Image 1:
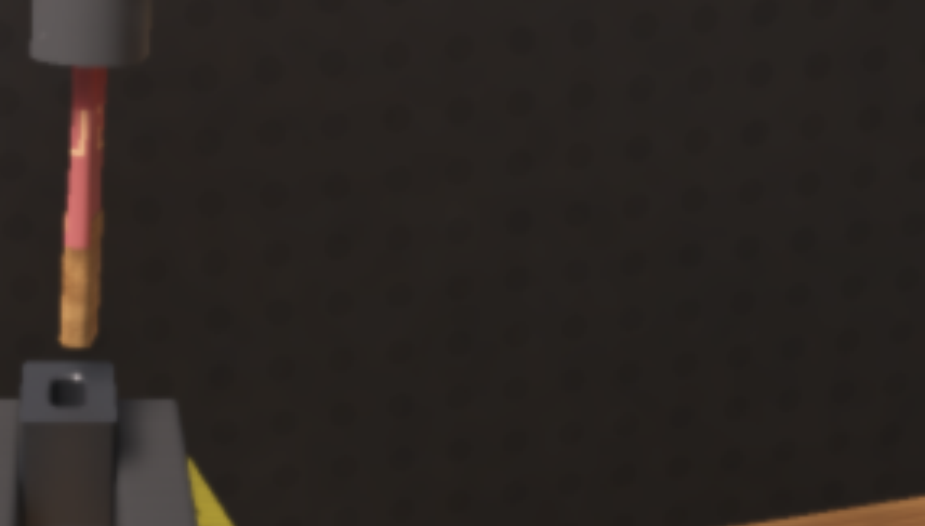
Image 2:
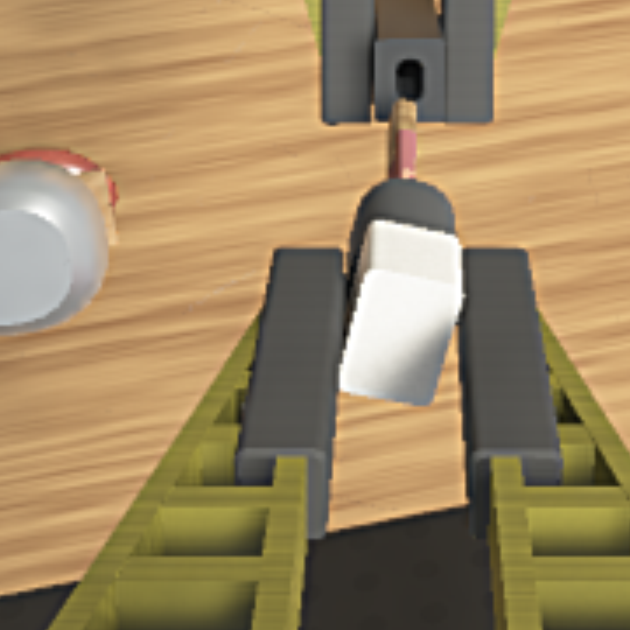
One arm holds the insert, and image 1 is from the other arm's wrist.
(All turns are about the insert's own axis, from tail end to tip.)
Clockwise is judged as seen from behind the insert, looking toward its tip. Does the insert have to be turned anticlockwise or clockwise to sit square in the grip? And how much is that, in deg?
anticlockwise, 13 degrees
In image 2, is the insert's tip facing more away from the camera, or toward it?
away
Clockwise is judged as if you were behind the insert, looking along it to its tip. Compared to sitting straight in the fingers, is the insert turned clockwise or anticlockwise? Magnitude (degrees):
clockwise, 13 degrees
